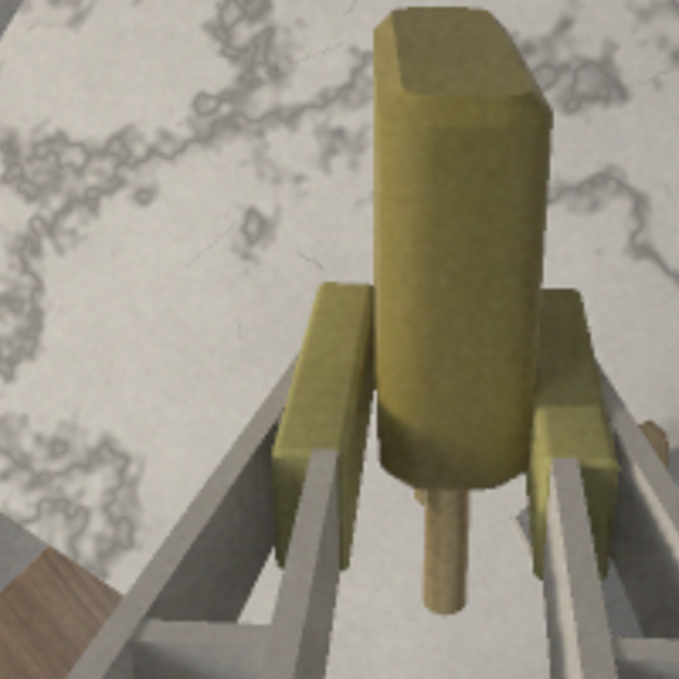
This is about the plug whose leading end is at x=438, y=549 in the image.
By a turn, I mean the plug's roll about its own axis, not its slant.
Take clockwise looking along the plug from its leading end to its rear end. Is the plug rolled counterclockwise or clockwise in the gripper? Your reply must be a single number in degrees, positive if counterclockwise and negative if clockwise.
-5
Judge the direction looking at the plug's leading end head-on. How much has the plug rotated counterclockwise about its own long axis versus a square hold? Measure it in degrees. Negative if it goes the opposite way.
-5
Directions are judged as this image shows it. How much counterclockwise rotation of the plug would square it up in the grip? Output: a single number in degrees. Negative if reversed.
-5
